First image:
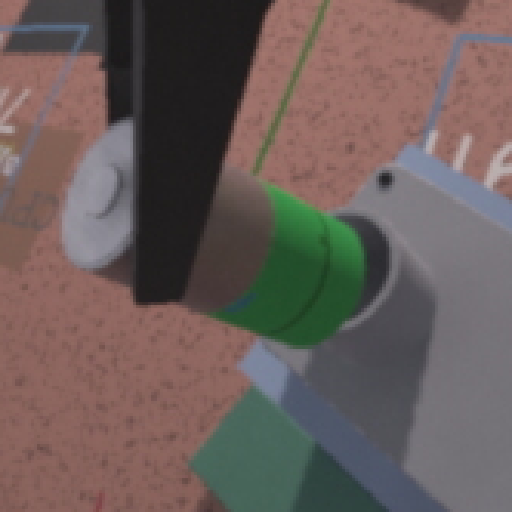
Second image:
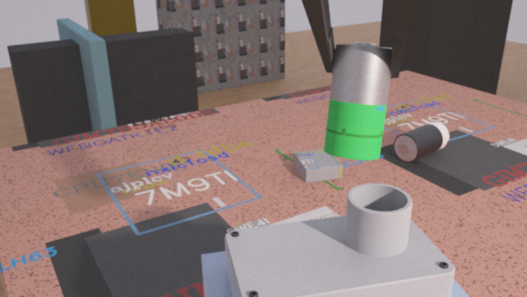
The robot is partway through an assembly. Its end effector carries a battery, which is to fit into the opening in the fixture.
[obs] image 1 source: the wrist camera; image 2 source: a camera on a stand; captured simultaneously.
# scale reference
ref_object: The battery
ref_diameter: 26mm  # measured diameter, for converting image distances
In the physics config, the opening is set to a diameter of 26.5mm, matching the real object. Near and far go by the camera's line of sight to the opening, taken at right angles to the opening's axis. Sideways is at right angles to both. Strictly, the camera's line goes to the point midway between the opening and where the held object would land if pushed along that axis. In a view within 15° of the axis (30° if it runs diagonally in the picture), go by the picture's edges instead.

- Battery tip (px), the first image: [312, 283]
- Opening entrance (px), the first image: [335, 268]
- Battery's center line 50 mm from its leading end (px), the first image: [106, 192]
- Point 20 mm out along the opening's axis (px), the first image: [292, 230]
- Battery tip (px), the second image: [351, 154]
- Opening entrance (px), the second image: [379, 197]
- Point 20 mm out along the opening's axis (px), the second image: [382, 159]
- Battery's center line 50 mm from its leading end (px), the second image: [364, 45]
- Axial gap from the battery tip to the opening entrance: 21.5 mm
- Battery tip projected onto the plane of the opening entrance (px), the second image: [348, 194]
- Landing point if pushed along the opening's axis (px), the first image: [358, 321]
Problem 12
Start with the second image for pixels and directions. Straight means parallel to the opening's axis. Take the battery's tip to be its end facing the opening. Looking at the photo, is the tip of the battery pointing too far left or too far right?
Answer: It's pointing too far left.
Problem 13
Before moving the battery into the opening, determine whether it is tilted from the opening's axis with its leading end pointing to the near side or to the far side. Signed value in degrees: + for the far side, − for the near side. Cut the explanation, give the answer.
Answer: -12.8
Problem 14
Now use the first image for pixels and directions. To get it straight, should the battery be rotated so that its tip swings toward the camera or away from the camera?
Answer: Away from the camera
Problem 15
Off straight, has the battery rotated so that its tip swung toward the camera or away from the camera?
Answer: Toward the camera
